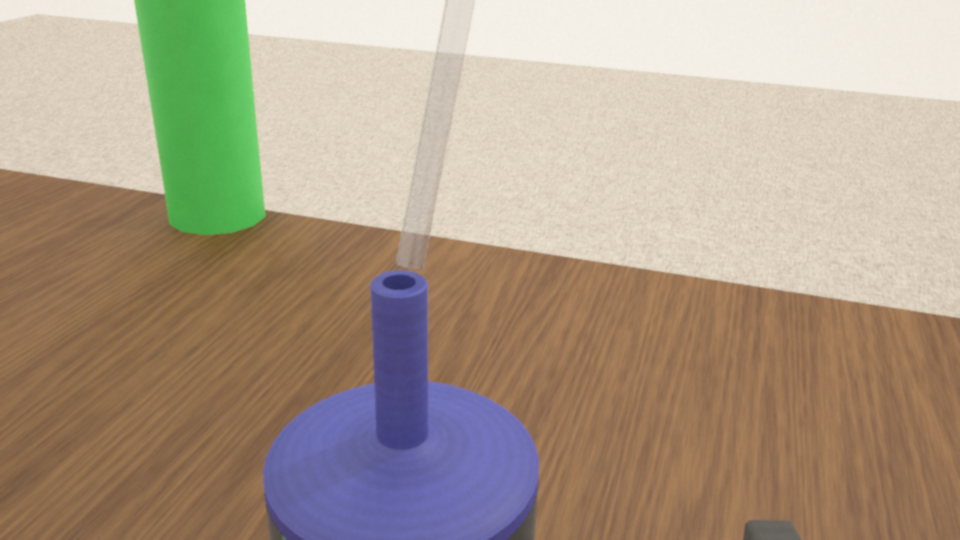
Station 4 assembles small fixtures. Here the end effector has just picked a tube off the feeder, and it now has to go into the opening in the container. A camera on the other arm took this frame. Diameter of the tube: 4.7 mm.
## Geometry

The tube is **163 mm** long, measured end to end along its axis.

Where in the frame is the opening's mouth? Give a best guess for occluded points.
[399, 282]
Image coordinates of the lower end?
[409, 265]
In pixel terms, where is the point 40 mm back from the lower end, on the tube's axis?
[457, 18]
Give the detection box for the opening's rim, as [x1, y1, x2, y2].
[382, 274, 415, 290]
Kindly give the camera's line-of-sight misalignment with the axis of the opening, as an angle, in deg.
62.3°
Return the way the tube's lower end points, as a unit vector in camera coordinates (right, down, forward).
[-0.20, 0.96, 0.20]
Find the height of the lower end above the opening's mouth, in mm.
2.5 mm
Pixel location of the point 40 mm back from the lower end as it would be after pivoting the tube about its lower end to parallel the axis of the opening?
[405, 15]
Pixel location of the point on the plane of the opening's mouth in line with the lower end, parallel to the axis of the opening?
[409, 279]
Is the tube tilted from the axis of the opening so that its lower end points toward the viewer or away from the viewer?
toward
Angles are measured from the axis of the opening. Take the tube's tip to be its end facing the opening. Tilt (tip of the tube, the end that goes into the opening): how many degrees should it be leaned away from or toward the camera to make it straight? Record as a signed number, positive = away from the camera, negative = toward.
14.1°
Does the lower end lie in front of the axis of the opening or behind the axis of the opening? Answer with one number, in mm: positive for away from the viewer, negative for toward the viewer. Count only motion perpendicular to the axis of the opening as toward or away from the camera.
1.0
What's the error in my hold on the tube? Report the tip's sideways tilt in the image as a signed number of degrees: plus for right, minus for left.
-11.6°
